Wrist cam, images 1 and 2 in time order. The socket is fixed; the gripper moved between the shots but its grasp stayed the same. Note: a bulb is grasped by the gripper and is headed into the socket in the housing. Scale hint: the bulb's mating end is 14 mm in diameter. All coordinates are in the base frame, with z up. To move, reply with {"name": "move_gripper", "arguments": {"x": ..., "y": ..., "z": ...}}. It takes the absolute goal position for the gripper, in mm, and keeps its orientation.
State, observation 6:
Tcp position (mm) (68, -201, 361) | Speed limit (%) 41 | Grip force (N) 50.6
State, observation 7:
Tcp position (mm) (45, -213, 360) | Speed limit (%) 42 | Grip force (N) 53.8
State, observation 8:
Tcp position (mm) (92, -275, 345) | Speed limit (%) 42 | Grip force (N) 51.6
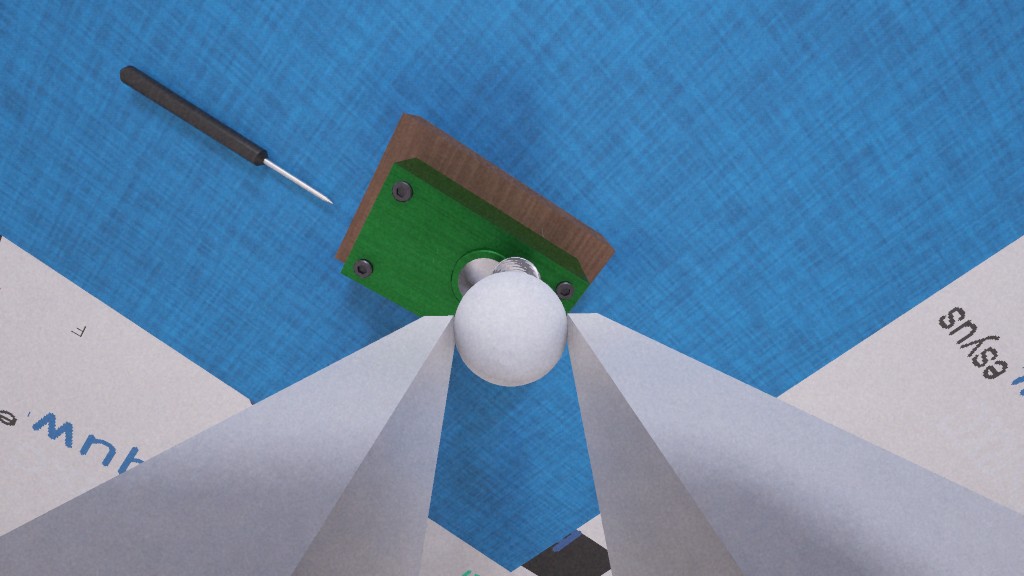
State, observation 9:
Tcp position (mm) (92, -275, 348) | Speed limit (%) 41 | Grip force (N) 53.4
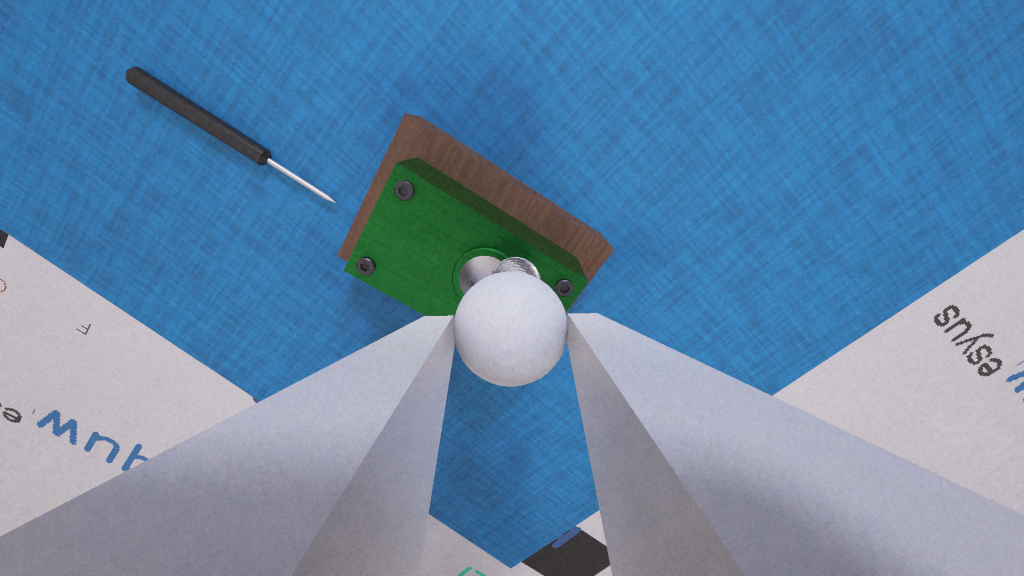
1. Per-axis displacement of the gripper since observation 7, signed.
(47, -62, -12)
